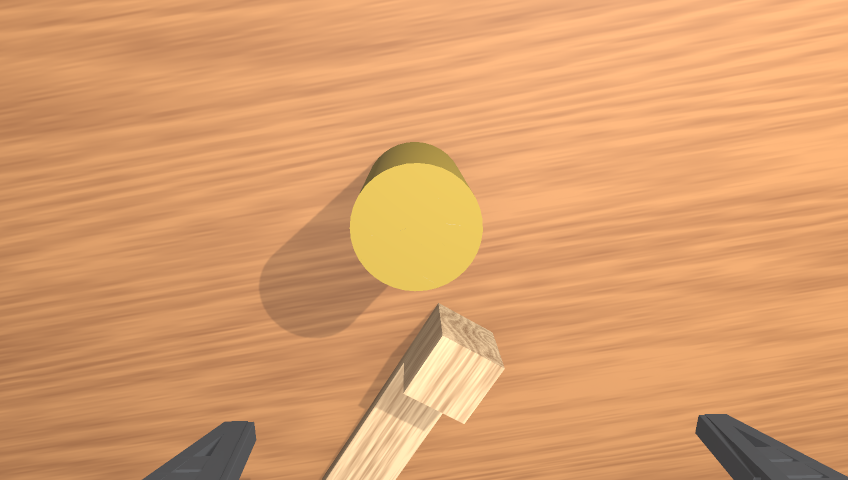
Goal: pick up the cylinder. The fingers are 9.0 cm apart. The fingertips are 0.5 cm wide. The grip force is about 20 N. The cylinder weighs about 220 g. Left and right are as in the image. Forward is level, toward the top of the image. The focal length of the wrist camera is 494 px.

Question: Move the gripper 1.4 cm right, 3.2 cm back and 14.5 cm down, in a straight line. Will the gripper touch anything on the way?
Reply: No.
